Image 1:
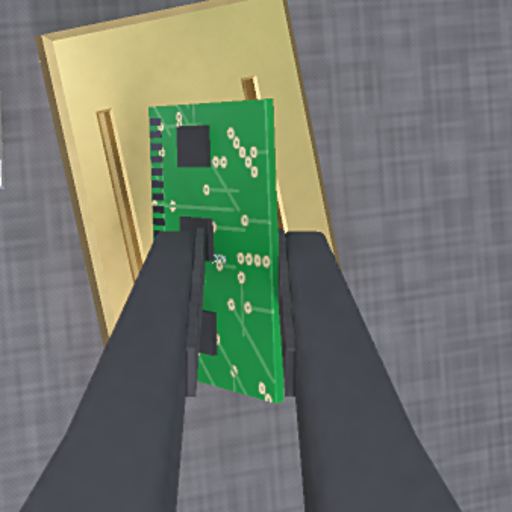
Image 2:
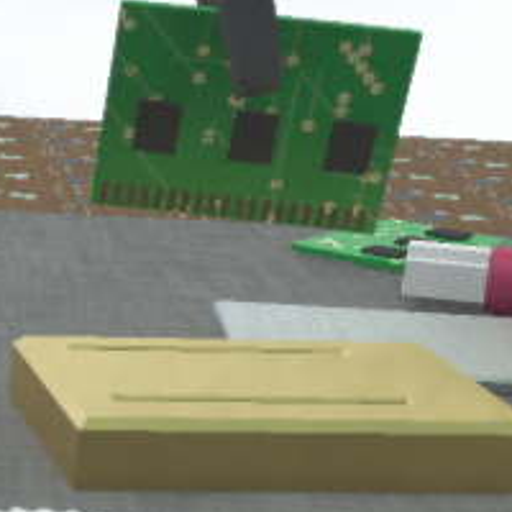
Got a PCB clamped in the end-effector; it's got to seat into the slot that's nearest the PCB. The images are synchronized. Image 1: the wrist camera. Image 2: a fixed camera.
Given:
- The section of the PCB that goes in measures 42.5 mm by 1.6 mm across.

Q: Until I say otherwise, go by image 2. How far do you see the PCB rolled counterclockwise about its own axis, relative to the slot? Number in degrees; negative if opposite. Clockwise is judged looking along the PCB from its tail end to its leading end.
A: -12

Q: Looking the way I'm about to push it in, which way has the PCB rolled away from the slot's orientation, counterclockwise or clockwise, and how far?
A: Clockwise, 12°.

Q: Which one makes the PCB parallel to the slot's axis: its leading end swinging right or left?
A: right

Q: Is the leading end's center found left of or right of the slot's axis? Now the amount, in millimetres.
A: right, 1 mm

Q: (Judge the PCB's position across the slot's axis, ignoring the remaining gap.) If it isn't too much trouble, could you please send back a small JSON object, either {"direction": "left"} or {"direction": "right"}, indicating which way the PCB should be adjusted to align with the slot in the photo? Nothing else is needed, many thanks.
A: {"direction": "left"}

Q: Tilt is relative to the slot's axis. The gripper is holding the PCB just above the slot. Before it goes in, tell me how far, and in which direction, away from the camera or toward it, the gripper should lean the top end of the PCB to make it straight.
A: 17 degrees, away from the camera

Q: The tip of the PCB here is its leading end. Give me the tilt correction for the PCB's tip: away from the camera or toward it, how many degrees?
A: Toward the camera, 17°
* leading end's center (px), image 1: (156, 237)
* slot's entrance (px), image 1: (130, 229)
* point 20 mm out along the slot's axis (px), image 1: (157, 244)
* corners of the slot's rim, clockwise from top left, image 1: (99, 113), (110, 111), (160, 342), (150, 345)
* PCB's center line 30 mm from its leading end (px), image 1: (266, 249)
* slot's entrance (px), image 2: (209, 349)
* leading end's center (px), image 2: (230, 217)
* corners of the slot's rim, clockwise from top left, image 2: (69, 345), (342, 349), (347, 353), (72, 348)
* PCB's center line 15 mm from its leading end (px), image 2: (249, 125)
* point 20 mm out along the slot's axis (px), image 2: (223, 219)
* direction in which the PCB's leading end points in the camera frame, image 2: [-0.07, 0.80, 0.60]
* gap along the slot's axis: 20 mm
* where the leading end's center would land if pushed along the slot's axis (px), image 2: (216, 349)
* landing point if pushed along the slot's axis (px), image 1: (129, 223)
